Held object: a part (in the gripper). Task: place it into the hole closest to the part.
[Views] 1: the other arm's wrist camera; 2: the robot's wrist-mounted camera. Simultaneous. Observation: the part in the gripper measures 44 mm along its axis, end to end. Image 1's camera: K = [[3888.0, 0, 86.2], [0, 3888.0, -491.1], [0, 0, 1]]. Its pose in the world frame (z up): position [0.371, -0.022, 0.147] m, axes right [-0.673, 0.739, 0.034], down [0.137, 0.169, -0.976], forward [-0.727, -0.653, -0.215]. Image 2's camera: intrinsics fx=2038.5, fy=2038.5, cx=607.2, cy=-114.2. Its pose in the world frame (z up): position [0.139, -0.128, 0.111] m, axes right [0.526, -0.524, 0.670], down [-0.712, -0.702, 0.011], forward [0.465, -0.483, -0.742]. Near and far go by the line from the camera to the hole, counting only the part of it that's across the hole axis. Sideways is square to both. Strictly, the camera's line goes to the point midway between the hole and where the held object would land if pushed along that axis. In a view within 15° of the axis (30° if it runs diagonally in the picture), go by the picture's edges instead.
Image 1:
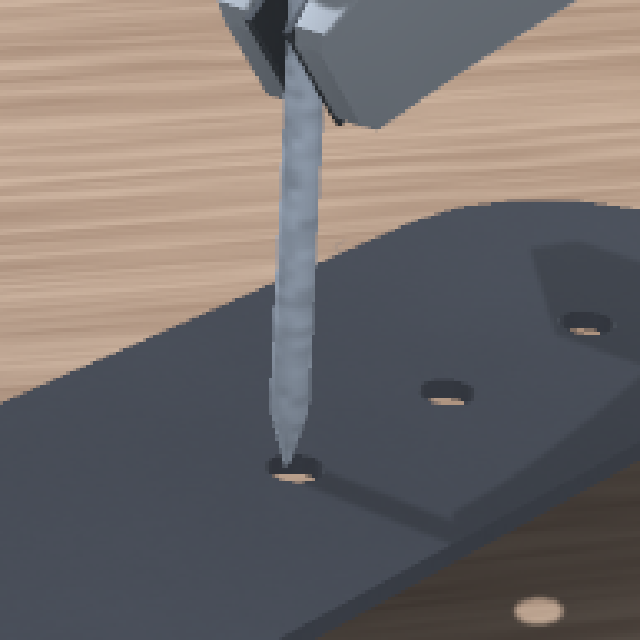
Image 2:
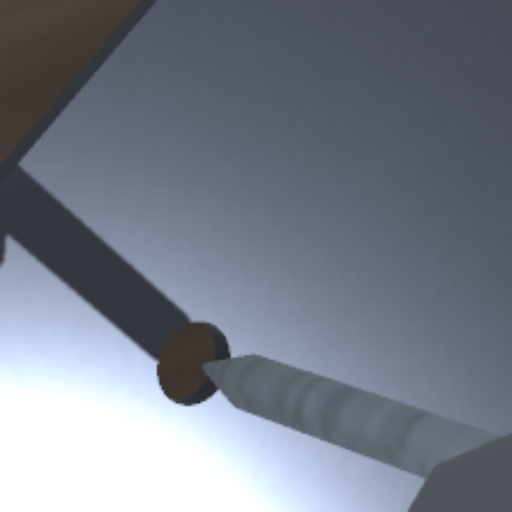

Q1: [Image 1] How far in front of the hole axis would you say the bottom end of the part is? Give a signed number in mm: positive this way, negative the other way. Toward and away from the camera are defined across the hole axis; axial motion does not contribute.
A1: 0

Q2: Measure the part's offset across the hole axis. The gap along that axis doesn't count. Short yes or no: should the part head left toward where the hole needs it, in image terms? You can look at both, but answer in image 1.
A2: No

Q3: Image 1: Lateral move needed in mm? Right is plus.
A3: 1 mm
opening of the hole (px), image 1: (295, 467)
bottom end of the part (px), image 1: (286, 464)
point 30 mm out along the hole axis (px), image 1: (314, 87)
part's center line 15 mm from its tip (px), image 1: (295, 276)
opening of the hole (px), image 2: (194, 363)
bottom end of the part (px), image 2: (205, 366)
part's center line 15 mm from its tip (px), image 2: (368, 423)
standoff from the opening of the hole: 0 mm
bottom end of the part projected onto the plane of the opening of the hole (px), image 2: (204, 366)
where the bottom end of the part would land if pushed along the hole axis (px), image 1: (286, 466)

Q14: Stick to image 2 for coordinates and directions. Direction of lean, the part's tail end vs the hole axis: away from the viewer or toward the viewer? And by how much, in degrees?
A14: 0 deg
